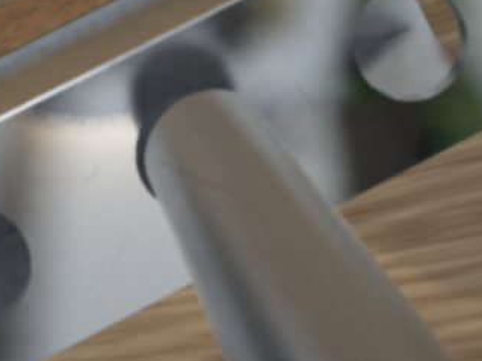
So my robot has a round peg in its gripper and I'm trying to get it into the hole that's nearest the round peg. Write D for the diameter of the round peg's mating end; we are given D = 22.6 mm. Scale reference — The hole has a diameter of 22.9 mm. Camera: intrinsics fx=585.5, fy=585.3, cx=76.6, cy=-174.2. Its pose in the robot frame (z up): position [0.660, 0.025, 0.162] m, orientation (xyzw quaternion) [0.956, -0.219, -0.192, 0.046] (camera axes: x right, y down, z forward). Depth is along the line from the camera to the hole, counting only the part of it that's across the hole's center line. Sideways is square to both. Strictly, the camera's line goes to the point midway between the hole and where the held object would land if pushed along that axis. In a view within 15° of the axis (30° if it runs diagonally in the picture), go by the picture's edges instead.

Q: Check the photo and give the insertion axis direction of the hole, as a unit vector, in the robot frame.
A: [-0.42, 0.00, -0.91]

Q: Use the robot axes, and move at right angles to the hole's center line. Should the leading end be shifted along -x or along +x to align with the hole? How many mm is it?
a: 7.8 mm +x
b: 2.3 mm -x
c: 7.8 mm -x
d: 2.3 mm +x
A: b

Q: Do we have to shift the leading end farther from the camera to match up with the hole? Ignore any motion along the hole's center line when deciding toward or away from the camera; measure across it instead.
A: yes

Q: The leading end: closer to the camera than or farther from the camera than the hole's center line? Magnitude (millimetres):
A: 5.3 mm closer

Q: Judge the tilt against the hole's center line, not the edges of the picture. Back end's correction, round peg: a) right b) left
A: b

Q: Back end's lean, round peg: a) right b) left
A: a

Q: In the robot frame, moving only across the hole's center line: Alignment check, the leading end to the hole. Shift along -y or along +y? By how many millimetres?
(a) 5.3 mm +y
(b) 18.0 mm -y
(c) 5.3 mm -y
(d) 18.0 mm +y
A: c

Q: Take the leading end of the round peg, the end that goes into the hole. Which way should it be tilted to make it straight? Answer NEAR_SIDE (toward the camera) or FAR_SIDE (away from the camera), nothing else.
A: FAR_SIDE

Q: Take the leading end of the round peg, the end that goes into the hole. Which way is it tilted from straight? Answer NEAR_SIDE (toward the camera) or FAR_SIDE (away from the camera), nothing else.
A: NEAR_SIDE

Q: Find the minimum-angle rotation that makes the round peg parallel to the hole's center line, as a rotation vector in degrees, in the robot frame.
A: [-10, -4, 5]
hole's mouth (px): [194, 152]
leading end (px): [207, 149]
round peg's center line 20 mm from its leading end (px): [263, 245]
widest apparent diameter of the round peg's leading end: 130 px
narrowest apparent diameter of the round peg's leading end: 109 px
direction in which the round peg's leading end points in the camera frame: [-0.18, -0.13, 0.97]
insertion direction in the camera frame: [-0.04, 0.01, 1.00]
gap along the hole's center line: 9.9 mm
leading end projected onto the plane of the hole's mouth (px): [193, 122]
